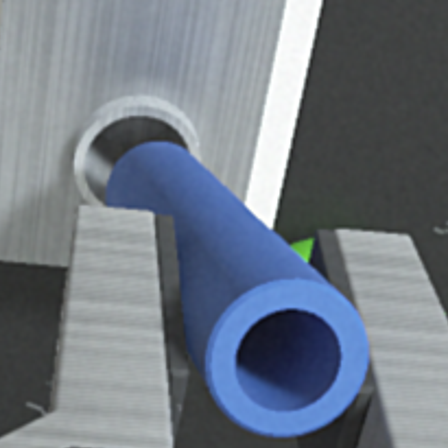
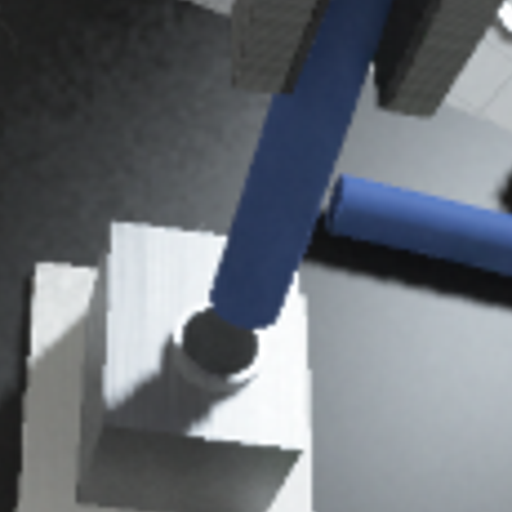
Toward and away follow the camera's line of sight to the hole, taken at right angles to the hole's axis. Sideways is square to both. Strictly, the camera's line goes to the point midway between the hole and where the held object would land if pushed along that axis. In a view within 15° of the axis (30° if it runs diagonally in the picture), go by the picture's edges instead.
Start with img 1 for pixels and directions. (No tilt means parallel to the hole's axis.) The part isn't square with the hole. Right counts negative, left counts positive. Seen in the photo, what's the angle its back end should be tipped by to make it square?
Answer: 6°
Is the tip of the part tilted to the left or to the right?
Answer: The tip is tilted to the left.
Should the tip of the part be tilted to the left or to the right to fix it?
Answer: The tip should be tilted to the right.
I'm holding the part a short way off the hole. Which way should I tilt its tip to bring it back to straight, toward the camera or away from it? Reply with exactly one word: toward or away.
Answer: toward
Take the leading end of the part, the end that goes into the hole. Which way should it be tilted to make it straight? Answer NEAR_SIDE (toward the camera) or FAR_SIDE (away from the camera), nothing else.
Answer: NEAR_SIDE
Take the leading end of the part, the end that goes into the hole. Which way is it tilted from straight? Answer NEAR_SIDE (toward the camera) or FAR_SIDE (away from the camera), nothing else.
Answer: FAR_SIDE
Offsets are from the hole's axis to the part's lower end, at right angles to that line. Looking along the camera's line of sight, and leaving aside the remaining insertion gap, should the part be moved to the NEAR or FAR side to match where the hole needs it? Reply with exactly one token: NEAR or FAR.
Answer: FAR
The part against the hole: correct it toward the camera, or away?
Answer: away
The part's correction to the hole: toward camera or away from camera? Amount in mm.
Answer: Away from camera, 0.7 mm.
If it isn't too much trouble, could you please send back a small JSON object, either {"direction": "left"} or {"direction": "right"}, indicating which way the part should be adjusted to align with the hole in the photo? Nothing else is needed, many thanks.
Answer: {"direction": "left"}
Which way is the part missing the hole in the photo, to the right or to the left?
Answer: It's missing it to the right.
